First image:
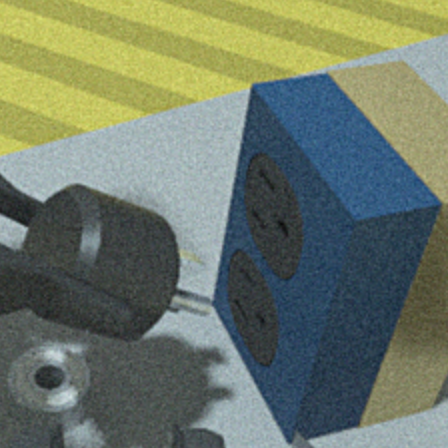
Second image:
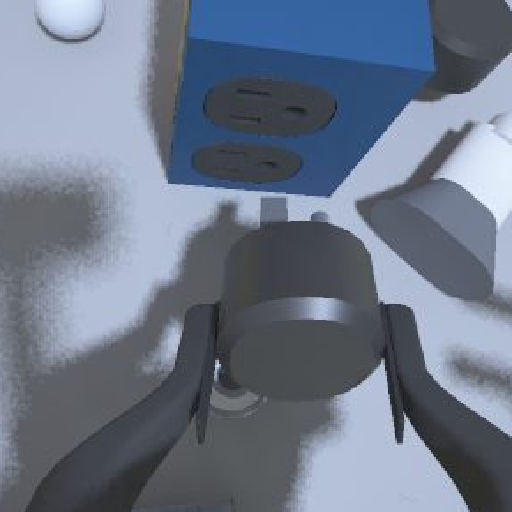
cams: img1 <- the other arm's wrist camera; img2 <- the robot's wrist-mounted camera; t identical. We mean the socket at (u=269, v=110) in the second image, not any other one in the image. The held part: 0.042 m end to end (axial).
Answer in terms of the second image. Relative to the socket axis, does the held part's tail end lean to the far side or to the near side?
Near side

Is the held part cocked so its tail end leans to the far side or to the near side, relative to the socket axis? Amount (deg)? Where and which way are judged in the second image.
Near side, 31°

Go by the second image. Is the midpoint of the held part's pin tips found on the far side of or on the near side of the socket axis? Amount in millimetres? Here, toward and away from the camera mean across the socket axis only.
Far side, 14.2 mm

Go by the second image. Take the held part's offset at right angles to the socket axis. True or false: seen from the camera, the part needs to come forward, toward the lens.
True

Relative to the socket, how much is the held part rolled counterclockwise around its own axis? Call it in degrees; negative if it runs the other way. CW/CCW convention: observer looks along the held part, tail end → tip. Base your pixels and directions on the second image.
14

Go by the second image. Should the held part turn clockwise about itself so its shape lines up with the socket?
Yes

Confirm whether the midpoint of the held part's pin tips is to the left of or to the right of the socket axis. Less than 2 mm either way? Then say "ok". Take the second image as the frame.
Right

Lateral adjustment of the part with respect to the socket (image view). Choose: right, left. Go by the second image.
Left

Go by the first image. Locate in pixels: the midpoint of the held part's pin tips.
(196, 294)

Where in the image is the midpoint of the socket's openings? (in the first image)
(271, 216)

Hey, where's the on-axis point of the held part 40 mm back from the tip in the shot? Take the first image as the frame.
(56, 249)

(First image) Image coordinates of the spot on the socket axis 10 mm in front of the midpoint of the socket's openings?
(234, 223)

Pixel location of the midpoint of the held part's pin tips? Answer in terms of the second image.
(295, 218)

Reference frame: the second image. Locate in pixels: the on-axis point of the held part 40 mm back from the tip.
(301, 354)

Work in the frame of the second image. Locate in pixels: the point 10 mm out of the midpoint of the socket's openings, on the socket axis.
(269, 148)

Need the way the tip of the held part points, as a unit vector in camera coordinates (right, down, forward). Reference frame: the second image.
[-0.03, -0.57, 0.82]

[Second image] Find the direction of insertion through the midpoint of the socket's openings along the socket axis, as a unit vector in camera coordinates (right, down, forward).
[0.00, -0.91, 0.41]

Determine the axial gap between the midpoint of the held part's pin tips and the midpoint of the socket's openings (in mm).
22.1 mm

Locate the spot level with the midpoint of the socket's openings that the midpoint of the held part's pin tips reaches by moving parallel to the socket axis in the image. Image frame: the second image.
(295, 136)

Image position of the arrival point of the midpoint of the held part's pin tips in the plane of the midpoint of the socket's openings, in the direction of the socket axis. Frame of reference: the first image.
(279, 278)
